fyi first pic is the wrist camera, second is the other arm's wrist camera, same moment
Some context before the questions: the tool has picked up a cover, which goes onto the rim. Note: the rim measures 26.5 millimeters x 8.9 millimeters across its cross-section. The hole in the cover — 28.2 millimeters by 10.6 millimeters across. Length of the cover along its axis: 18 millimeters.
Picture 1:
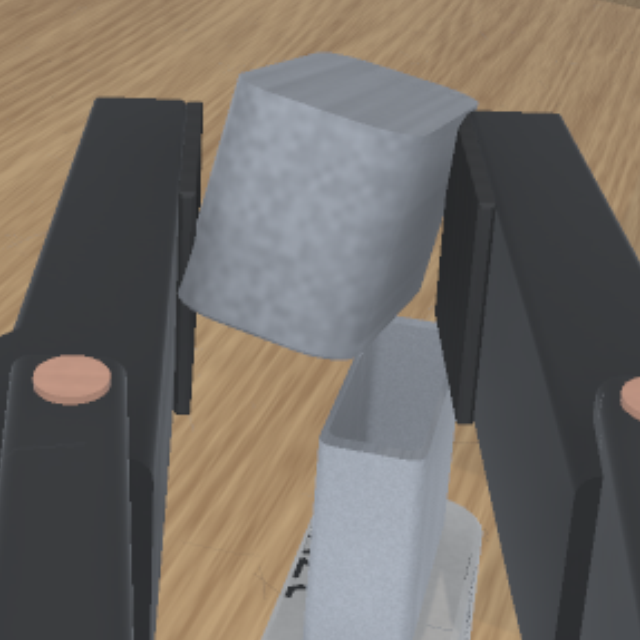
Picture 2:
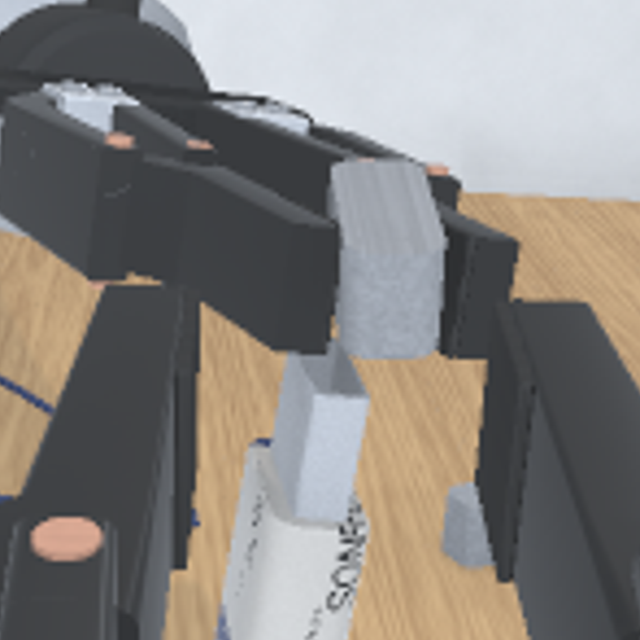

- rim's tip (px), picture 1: (397, 381)
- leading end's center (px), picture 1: (306, 292)
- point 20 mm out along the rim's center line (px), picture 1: (417, 168)
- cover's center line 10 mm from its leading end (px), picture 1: (340, 182)
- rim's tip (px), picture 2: (328, 365)
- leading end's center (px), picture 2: (380, 305)
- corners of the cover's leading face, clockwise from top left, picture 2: (325, 257), (413, 256), (441, 359), (342, 360)
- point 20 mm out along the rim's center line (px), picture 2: (351, 245)
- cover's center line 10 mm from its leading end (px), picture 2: (383, 250)
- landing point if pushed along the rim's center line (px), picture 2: (369, 358)
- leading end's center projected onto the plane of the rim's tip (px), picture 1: (299, 390)
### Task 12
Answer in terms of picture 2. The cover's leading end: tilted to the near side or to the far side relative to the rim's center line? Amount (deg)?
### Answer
13° to the far side
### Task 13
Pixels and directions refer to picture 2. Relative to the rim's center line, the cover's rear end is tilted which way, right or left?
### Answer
left
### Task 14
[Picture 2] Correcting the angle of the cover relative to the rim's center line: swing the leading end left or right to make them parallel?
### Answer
left
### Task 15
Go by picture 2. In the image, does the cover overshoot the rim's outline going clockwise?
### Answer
Yes.
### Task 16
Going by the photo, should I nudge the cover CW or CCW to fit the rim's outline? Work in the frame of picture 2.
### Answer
Nudge it 4° CCW.
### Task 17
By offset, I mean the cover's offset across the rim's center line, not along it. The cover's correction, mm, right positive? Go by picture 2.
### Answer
-6 mm
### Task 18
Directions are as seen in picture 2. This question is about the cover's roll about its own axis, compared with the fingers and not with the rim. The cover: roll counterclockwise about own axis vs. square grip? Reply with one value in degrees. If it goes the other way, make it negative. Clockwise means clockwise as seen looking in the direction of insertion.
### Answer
-18
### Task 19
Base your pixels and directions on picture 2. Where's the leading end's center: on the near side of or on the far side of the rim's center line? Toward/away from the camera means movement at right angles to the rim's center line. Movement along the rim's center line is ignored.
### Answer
far side
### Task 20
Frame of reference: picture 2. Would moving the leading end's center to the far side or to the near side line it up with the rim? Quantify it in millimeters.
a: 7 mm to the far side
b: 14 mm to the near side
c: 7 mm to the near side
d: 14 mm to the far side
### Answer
c
